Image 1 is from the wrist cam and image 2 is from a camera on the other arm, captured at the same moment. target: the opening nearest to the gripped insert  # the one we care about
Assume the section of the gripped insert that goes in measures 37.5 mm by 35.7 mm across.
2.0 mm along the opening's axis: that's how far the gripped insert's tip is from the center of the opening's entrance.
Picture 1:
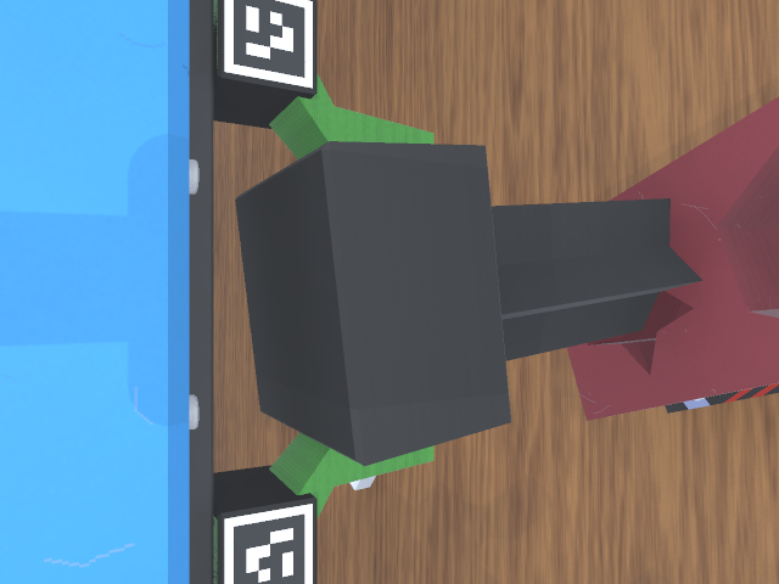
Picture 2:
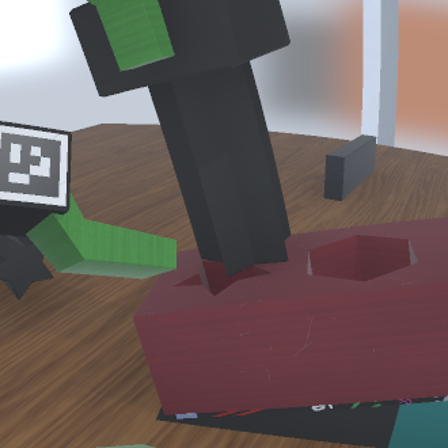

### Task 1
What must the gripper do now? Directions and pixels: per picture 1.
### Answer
Swing the gripped insert's tail end 5 deg up in the image, pivoting on its tip. Twist it 19 deg counterclockwise, as seen from its tail end. Move the gripped insert 13.5 mm down in the image and 5.2 mm away from the camera. Then slide it straight in.
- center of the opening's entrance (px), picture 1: (629, 308)
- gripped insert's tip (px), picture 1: (638, 261)
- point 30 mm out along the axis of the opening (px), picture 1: (553, 313)
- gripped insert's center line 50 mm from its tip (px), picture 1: (505, 278)
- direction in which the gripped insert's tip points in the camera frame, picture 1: [0.86, -0.12, 0.50]
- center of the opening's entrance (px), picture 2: (223, 272)
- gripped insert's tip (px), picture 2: (249, 253)
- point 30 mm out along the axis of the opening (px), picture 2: (204, 197)
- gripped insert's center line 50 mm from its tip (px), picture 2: (217, 130)
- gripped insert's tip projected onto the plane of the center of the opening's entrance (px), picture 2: (250, 258)
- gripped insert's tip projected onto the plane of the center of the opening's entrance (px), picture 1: (642, 261)
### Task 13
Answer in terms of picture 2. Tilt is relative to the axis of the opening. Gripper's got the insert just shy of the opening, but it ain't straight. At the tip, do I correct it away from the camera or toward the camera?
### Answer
Toward
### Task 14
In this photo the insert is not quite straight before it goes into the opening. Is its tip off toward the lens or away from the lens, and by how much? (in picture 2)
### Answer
Away from the lens, 5°
